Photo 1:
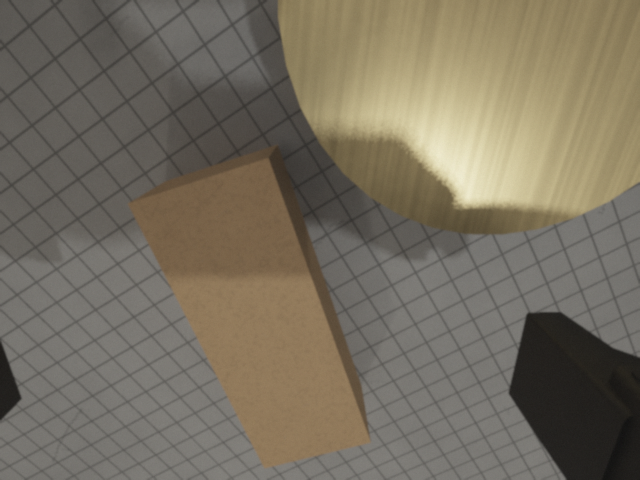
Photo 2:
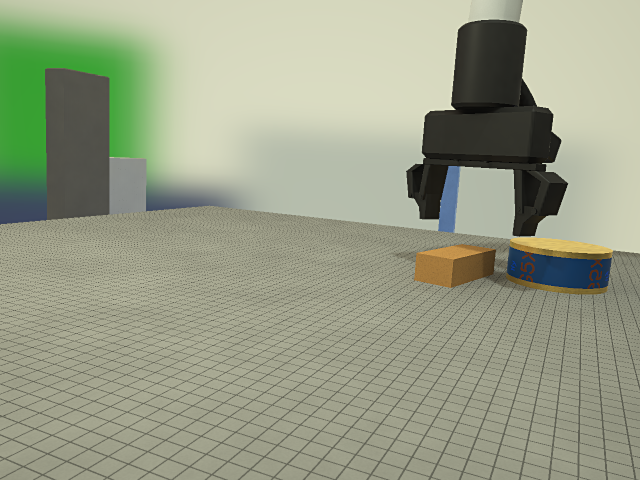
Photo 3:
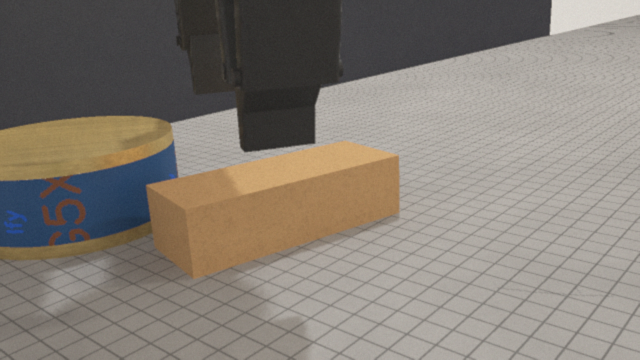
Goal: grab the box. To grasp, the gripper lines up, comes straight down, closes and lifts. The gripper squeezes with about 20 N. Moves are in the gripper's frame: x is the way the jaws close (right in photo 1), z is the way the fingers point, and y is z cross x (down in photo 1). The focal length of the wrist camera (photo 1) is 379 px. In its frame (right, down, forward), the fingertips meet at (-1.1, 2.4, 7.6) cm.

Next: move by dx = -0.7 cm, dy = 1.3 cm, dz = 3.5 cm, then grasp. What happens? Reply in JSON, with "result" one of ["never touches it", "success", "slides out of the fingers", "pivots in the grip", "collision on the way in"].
{"result": "success"}
